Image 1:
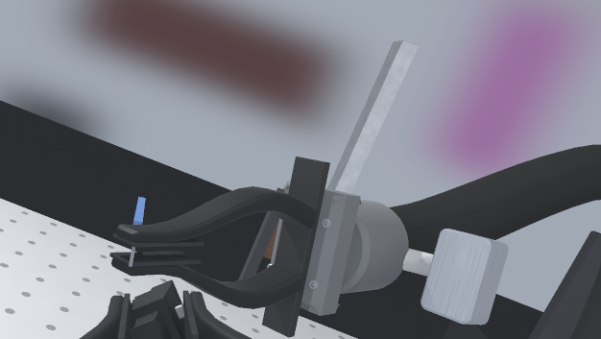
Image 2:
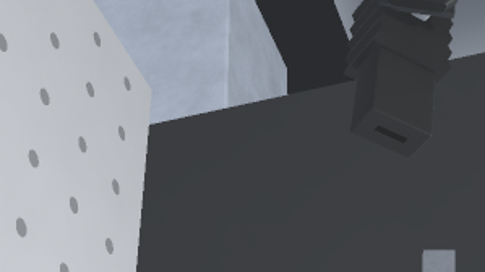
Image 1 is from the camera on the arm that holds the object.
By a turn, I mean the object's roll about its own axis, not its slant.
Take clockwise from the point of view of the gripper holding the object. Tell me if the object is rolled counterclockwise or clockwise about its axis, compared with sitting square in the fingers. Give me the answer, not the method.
Counterclockwise
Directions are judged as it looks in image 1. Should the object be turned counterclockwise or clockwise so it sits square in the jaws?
Clockwise
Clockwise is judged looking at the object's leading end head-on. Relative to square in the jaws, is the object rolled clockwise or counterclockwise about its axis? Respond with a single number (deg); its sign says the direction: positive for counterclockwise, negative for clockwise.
-21
